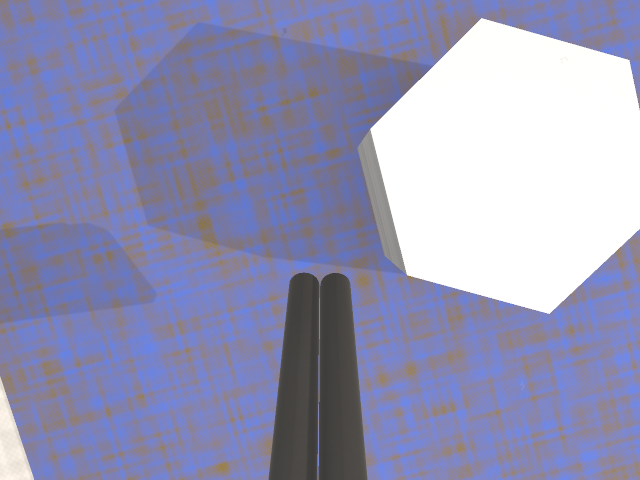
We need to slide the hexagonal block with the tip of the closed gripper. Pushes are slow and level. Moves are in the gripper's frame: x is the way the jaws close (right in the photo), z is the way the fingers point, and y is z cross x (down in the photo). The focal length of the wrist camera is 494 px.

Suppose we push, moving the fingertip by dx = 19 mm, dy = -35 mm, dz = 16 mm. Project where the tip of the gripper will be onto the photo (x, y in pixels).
(405, 144)

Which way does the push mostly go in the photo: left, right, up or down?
up

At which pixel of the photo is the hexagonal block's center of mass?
(486, 174)

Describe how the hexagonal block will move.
It slides, and turns clockwise by about 15° (seen from above).
